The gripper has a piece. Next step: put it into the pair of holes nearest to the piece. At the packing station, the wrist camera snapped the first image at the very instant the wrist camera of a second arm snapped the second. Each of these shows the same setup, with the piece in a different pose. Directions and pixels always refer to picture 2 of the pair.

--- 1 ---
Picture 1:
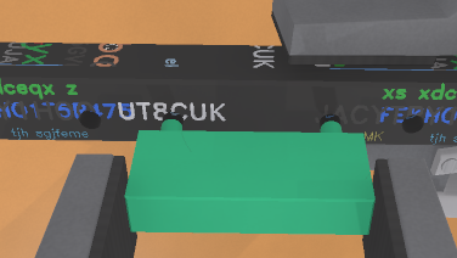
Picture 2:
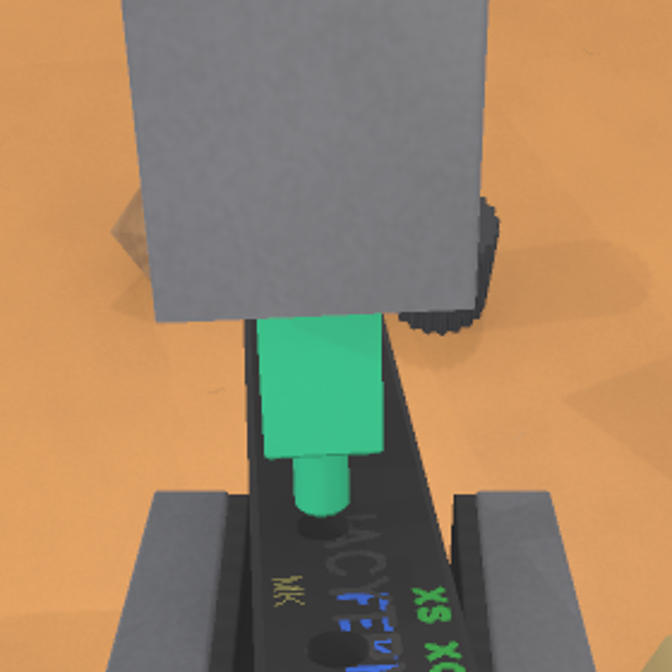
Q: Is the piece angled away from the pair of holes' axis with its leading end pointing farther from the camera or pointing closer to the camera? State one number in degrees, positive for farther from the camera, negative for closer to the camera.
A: 0

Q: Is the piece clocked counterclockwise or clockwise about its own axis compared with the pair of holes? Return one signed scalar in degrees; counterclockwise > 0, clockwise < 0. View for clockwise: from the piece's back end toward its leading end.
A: 0

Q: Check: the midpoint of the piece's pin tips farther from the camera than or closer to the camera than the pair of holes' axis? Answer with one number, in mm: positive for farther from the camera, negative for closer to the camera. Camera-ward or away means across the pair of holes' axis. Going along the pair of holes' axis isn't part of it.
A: 0.0
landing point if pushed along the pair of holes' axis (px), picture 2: [311, 435]
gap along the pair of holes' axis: 1.9 mm

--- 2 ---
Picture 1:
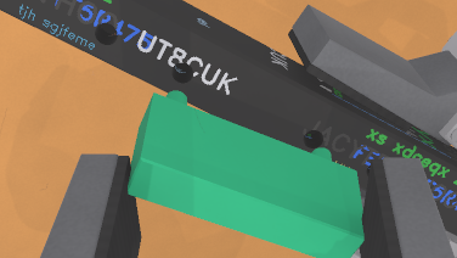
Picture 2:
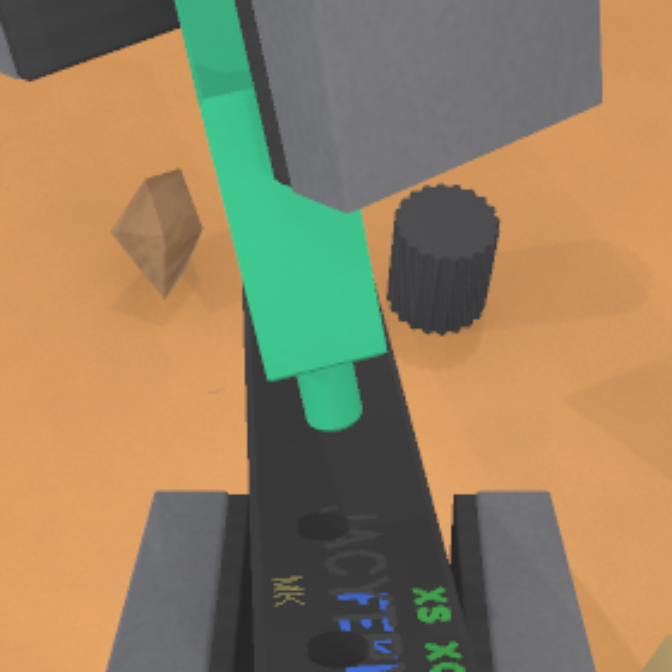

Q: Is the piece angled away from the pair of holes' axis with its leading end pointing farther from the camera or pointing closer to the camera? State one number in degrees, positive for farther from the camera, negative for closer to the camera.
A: +4

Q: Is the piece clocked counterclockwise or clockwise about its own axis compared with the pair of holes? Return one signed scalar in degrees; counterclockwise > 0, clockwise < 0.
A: +4

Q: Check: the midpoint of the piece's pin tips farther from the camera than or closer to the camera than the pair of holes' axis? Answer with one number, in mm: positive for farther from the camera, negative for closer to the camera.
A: 0.0
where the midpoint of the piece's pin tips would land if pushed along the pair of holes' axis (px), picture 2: [312, 435]
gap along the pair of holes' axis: 11.0 mm

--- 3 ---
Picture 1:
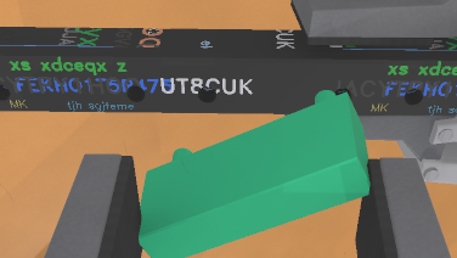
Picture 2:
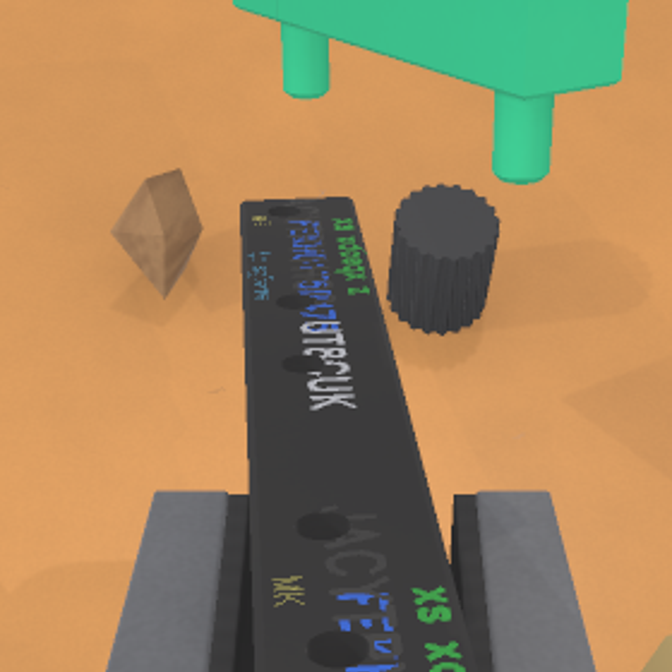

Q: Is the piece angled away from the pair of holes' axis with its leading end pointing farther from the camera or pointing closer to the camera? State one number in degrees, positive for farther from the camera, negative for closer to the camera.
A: 0

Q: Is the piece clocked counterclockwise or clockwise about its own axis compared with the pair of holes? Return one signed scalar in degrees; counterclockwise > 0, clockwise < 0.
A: +27

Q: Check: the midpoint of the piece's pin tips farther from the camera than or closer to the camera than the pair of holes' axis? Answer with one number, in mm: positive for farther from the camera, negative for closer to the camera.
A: +6.7
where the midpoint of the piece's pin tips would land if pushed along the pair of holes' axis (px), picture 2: [401, 405]
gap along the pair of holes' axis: 27.8 mm

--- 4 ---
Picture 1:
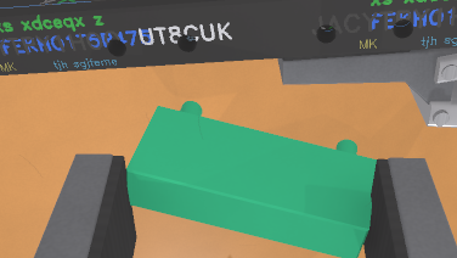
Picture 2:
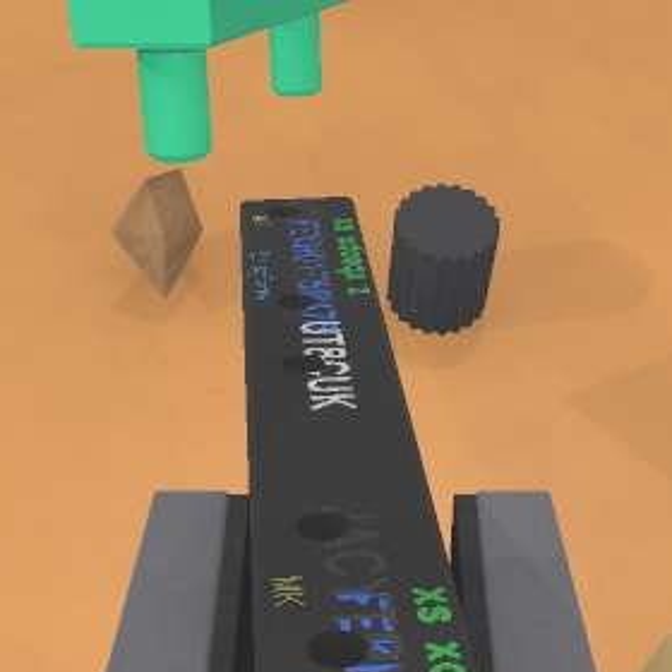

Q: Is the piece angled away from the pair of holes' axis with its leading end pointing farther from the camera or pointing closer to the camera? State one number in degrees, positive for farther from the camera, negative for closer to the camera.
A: -6

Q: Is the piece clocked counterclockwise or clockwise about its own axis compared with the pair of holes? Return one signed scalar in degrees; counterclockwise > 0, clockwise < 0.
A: -16

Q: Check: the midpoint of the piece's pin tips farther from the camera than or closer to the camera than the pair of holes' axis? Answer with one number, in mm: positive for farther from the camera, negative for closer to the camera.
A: -5.4
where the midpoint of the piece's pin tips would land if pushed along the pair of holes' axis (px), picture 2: [266, 462]
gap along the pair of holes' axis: 32.0 mm

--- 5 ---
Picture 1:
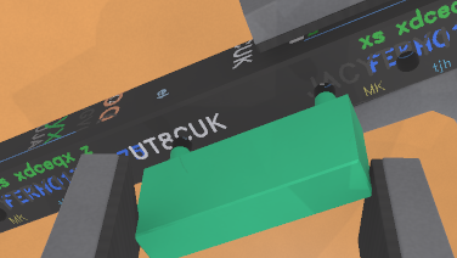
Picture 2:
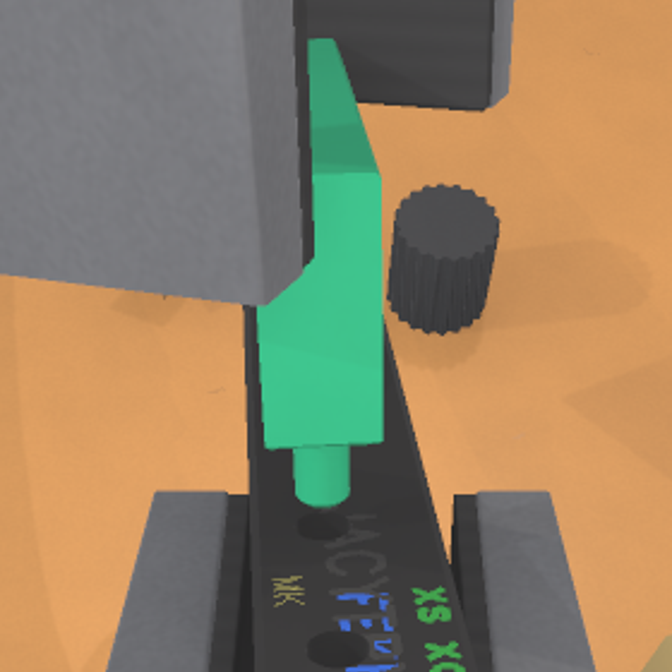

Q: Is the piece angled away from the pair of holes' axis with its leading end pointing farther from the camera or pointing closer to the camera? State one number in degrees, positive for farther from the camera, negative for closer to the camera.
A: 0

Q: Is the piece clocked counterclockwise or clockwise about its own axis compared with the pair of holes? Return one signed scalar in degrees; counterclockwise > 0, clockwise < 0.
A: 0

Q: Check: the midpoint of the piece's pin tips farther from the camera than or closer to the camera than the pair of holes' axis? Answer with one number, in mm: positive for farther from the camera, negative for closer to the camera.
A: 0.0
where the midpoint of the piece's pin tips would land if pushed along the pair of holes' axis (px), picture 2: [312, 435]
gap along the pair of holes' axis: 2.9 mm

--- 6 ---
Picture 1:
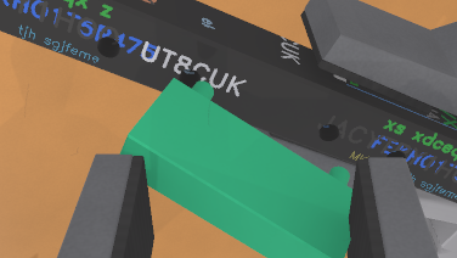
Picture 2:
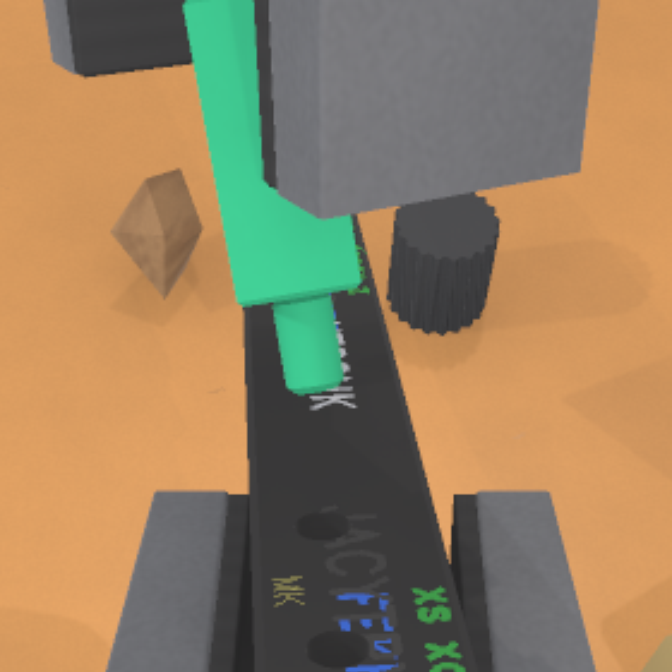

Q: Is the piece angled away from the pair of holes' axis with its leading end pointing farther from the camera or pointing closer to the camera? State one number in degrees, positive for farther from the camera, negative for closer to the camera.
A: -17

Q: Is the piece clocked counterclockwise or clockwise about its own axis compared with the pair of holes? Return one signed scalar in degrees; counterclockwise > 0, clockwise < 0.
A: -1

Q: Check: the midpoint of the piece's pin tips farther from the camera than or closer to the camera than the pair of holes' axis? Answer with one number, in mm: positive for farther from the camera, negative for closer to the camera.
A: -2.7
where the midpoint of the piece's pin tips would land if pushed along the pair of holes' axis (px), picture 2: [318, 447]
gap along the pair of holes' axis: 8.8 mm
